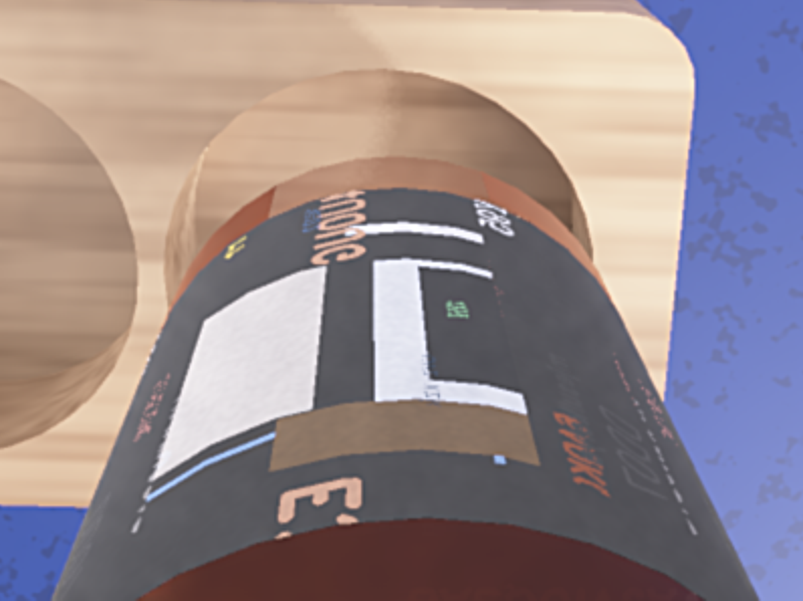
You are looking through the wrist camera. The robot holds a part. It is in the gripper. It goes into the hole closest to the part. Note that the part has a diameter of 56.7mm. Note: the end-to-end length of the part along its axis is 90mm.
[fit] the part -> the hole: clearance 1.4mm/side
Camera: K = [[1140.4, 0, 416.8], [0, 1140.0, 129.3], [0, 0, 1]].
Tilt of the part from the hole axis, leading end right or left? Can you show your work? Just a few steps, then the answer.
Leading end at x=392, y=368
30 mm back along its center line: x=397, y=510
If it were straight, that would be at x=385, y=511
The difference has a component of 11.8 px right
At about 10.04 px/mm, that's 11.8 / 10.04 = 1.2 mm
Its back end leans asin(1.2 / 30) = 2° that way, so its leading end points left
Answer: left

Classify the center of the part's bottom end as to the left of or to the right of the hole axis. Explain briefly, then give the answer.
Leading end at x=392, y=368, hole at x=378, y=278
Gap along the axis ≈ 17.1 mm
Pushed straight in, it lands at x=395, y=309
Its miss has a component of 18.0 px right
Scale that way ≈ 7.21 px/mm
Offset = 18.0 / 7.21 = 2.5 mm
Answer: right

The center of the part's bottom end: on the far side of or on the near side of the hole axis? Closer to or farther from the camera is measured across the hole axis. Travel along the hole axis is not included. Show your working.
Leading end at x=392, y=368, hole at x=378, y=278
Gap along the axis ≈ 17.1 mm
Pushed straight in, it lands at x=395, y=309
Its miss has a component of 30.3 px to the far side
Scale that way ≈ 6.64 px/mm
Offset = 30.3 / 6.64 = 4.6 mm
Answer: far side

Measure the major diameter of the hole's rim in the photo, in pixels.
429

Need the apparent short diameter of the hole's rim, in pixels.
395

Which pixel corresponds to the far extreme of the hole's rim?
x=367, y=467

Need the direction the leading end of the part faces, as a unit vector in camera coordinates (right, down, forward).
[-0.04, -0.27, 0.96]

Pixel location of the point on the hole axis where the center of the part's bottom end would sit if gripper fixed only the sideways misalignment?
x=374, y=333
